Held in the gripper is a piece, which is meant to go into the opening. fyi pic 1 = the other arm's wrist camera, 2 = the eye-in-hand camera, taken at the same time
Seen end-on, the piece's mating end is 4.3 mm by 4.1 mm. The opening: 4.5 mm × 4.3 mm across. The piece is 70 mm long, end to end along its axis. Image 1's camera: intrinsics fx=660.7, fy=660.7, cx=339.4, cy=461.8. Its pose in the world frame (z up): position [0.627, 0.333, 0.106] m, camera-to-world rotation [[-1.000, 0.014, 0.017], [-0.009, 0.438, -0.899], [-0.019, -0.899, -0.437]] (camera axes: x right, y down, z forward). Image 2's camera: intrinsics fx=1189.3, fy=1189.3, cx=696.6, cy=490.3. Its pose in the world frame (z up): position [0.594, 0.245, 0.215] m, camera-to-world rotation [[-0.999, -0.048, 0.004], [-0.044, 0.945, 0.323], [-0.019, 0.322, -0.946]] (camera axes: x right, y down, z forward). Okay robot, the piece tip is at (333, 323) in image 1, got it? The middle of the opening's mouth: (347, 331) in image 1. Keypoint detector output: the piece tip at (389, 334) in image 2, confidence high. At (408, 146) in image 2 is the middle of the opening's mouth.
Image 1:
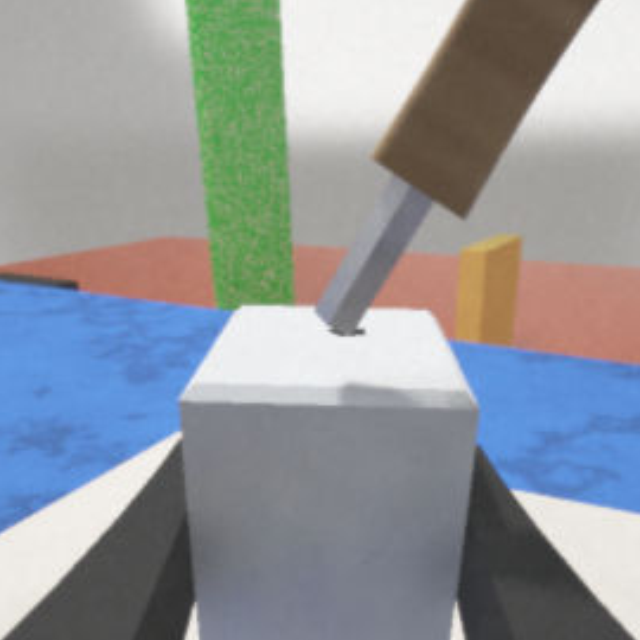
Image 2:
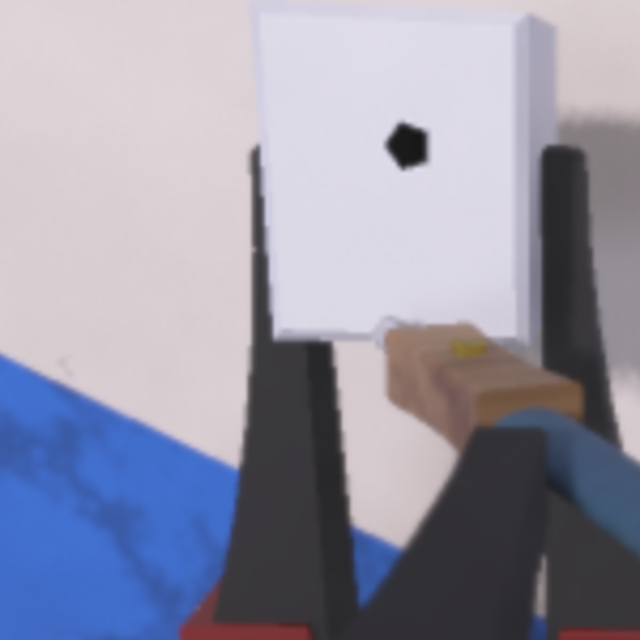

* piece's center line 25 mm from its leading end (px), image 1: (495, 55)
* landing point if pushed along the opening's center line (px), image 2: (400, 323)

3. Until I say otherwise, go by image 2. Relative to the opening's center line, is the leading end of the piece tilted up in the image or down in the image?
up
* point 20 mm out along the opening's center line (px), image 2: (363, 157)

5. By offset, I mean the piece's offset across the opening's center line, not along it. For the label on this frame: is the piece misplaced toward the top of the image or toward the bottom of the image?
Bottom

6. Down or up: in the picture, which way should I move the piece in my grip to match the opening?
up
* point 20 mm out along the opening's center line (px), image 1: (353, 152)
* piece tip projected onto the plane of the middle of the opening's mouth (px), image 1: (332, 382)
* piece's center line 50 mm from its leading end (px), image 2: (596, 476)
